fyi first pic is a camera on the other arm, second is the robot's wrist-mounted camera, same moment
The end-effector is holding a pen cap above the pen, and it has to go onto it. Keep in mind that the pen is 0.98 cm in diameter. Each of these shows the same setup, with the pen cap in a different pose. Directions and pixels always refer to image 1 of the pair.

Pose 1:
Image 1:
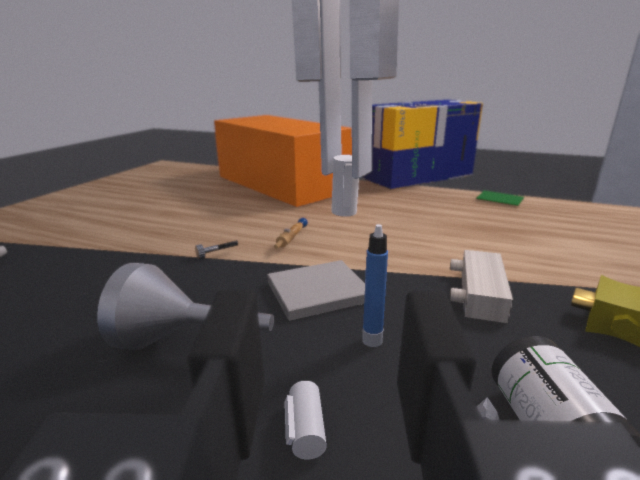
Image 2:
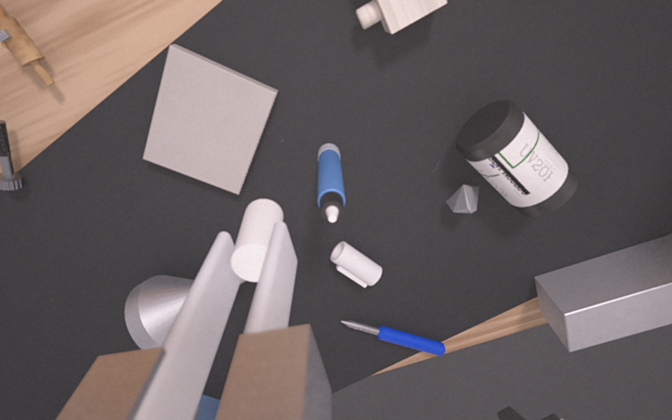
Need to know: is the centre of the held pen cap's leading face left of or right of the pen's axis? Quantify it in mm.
Left, 18.4 mm

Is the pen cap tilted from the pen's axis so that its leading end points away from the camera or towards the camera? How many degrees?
Away, 1 degree

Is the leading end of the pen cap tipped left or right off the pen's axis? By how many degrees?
Left, 2 degrees

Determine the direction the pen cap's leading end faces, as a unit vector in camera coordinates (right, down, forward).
[-0.03, 0.91, 0.42]

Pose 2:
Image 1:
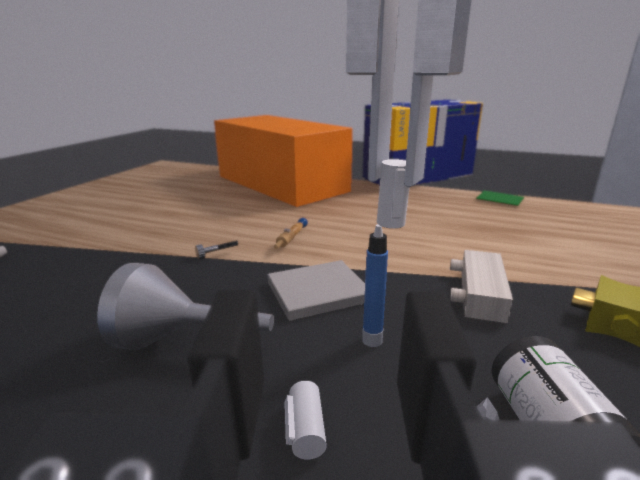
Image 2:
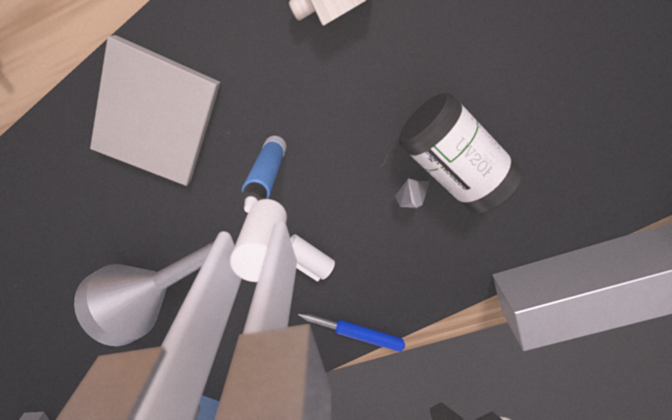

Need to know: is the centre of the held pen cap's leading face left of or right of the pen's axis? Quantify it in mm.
Right, 5.7 mm

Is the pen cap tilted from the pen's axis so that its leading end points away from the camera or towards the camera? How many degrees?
Towards, 1 degree

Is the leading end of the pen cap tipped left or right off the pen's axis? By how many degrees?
Left, 2 degrees

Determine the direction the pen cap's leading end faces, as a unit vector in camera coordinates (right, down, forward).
[-0.03, 0.92, 0.40]

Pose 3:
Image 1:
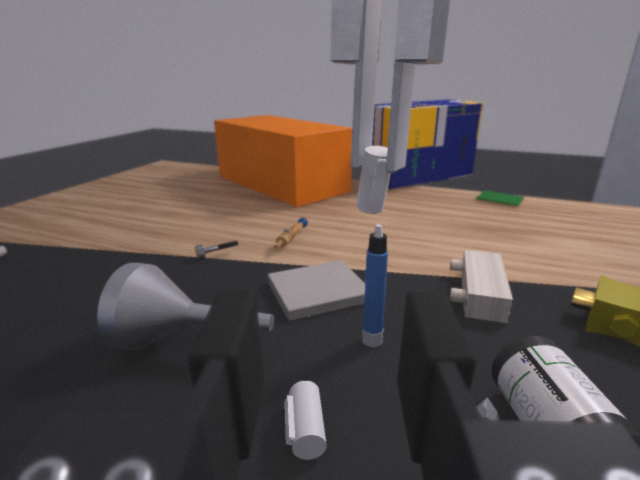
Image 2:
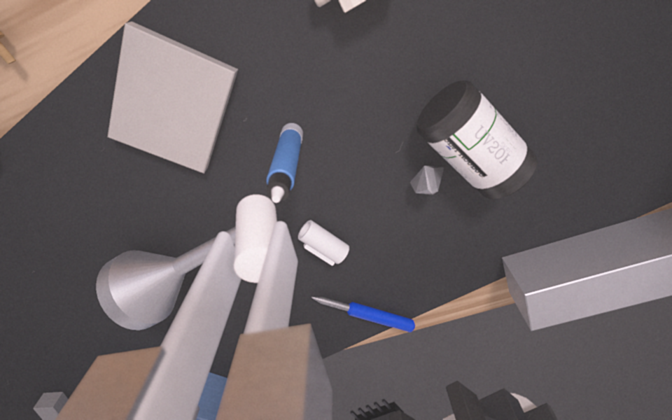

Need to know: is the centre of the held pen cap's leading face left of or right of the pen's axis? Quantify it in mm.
Left, 5.0 mm

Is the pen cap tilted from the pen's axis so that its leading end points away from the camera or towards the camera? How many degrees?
Away, 8 degrees

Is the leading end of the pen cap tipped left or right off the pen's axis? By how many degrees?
Left, 7 degrees

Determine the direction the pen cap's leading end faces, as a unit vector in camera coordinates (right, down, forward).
[-0.09, 0.84, 0.54]

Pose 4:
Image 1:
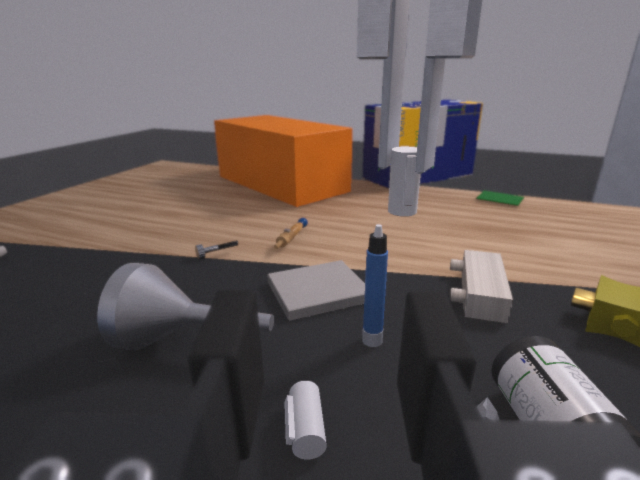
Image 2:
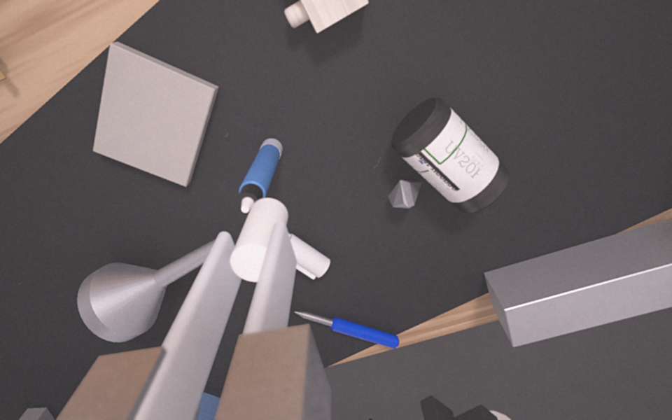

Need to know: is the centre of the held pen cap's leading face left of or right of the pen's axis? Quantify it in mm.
Right, 10.9 mm

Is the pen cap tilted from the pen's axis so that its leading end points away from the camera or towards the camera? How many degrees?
0 degrees

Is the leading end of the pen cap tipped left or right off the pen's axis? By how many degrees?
0 degrees

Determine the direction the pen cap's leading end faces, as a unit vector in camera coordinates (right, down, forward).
[0.01, 0.91, 0.41]

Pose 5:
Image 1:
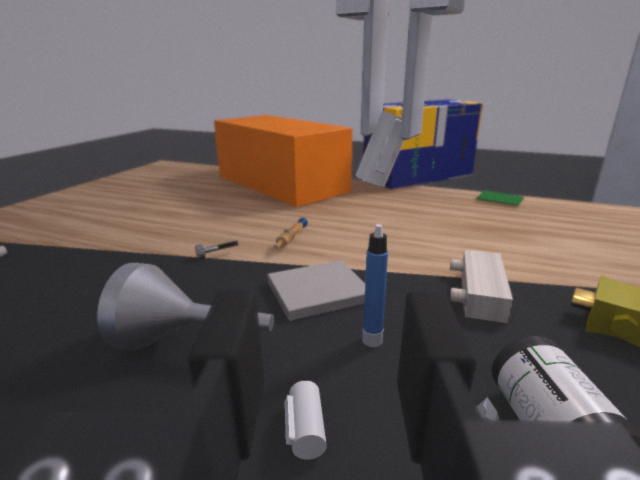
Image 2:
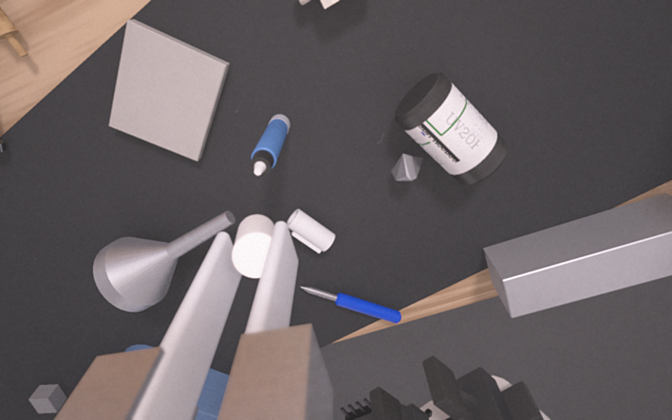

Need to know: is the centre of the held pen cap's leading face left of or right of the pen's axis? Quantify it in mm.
Left, 5.3 mm

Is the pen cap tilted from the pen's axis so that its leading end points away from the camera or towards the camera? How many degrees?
Towards, 8 degrees

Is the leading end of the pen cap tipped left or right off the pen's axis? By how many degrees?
Left, 20 degrees

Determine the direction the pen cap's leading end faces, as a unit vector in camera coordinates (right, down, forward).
[-0.35, 0.89, 0.30]

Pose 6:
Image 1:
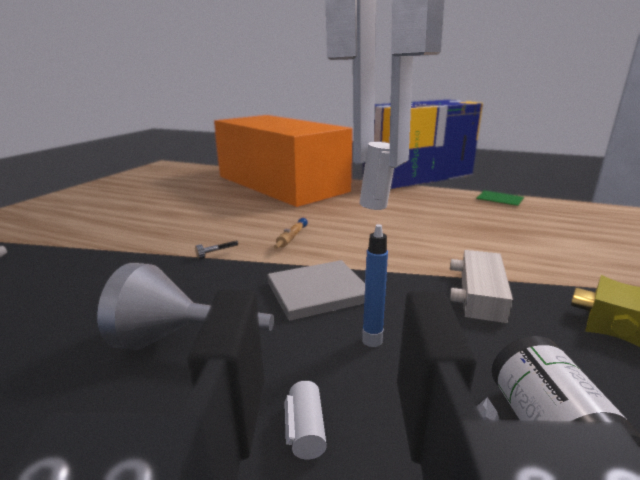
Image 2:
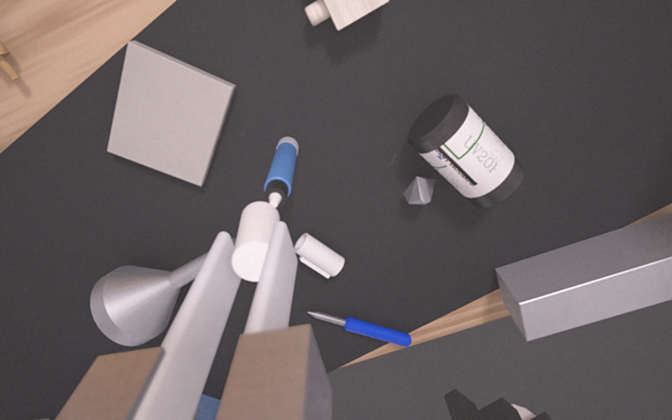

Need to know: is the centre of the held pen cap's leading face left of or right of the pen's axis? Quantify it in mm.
Left, 3.4 mm

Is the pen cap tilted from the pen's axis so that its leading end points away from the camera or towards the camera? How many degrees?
Away, 1 degree

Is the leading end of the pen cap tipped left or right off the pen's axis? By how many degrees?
Left, 6 degrees

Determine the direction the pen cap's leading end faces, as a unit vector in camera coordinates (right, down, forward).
[-0.10, 0.90, 0.43]
